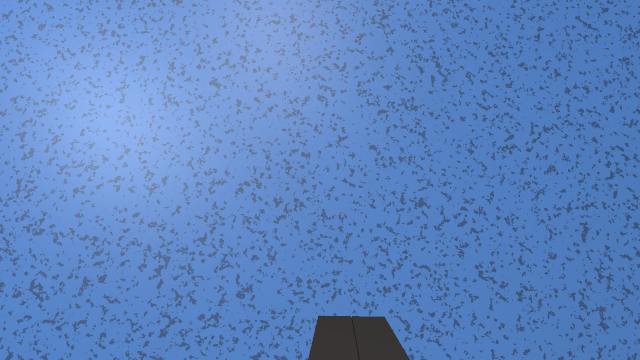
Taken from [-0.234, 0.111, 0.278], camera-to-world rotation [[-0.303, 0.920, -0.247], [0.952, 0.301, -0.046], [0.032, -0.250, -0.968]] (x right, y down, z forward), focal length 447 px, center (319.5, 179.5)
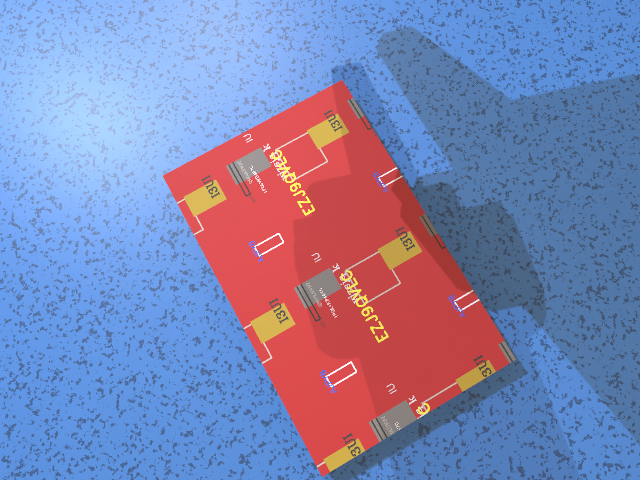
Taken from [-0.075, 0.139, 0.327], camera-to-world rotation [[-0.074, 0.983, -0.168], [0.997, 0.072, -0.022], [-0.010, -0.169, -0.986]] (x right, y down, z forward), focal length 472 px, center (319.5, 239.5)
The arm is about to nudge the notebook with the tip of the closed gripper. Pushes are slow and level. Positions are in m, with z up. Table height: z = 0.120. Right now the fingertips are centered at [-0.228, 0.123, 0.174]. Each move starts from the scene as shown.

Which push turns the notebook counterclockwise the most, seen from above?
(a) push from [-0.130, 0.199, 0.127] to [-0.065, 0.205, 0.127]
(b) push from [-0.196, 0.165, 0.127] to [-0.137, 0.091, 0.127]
(b)

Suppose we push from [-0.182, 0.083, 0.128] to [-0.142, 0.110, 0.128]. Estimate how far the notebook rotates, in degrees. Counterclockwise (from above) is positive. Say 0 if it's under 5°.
0

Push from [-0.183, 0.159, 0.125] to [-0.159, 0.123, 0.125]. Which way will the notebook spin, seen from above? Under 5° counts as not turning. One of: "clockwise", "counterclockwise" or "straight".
counterclockwise

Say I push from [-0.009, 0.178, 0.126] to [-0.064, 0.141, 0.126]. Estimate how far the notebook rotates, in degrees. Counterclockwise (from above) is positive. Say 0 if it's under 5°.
-12

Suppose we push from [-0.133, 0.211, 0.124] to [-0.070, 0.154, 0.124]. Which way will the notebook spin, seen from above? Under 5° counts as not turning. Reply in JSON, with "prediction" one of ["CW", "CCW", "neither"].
{"prediction": "CW"}

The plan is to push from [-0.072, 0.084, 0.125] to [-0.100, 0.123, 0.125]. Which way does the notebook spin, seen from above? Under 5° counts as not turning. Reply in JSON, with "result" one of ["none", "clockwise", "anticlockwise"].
{"result": "clockwise"}

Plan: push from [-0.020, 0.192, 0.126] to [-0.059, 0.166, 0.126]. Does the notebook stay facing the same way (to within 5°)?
Yes

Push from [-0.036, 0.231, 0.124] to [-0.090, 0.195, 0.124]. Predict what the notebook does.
It slides, and turns counterclockwise by about 10° (seen from above).

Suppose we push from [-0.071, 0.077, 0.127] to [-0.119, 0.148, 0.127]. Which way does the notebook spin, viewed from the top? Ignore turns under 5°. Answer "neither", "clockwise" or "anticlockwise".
clockwise
